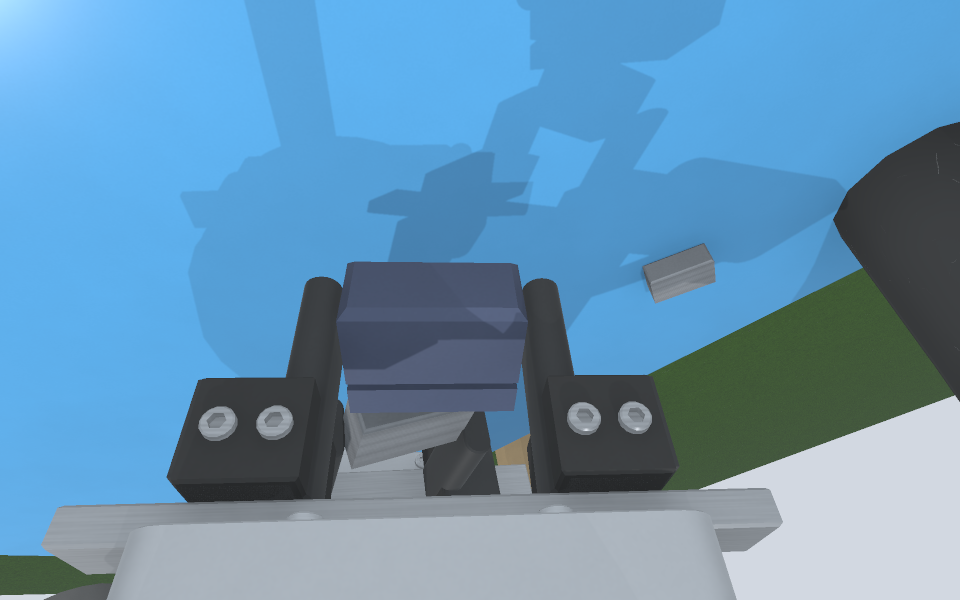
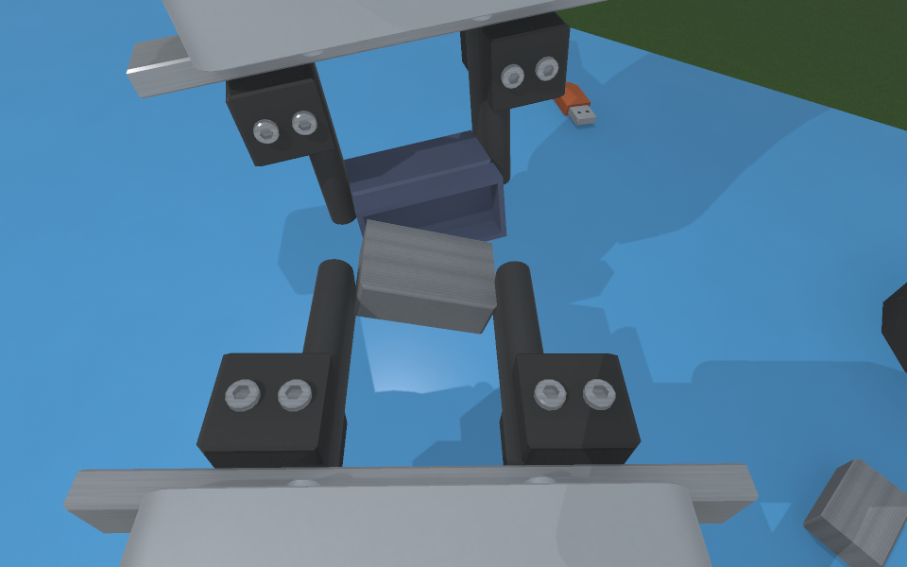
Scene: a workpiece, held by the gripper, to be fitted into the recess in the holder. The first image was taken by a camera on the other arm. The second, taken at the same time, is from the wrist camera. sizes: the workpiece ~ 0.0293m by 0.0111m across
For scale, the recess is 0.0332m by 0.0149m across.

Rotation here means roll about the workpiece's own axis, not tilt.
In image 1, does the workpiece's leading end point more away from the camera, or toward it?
Toward
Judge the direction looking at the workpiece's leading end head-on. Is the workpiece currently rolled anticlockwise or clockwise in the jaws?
Anticlockwise
